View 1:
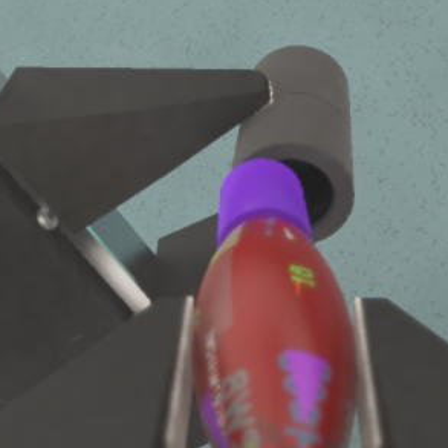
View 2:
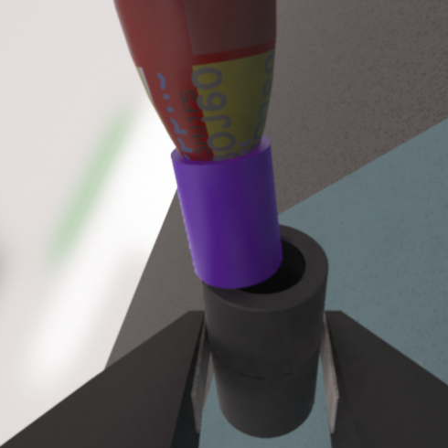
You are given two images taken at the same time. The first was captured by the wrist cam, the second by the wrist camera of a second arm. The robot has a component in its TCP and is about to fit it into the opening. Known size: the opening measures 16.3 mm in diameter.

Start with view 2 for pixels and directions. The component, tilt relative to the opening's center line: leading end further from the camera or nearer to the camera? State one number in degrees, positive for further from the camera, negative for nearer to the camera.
-11
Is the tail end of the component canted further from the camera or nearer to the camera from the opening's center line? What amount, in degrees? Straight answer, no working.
Further, 11°
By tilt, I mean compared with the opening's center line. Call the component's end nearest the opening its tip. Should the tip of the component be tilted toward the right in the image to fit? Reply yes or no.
no
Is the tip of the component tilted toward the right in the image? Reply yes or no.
yes
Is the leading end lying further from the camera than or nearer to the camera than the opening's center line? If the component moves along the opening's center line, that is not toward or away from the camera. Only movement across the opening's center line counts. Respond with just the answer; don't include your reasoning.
Nearer
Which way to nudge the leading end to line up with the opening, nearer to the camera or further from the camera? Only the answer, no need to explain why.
Further
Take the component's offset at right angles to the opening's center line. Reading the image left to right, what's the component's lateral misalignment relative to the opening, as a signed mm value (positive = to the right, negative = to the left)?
-4.6 mm
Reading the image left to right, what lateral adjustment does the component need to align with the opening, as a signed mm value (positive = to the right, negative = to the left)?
+4.6 mm
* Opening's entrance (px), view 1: (290, 197)
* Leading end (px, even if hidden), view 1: (261, 196)
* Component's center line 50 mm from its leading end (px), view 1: (274, 356)
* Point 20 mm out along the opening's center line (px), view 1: (285, 262)
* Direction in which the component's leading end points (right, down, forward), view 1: [-0.03, -0.39, 0.92]
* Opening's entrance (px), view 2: (263, 261)
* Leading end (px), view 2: (238, 264)
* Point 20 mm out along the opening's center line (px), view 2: (261, 170)
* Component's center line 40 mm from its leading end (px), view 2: (199, 18)
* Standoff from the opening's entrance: 2.8 mm
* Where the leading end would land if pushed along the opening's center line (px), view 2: (239, 275)
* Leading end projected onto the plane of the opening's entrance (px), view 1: (262, 187)
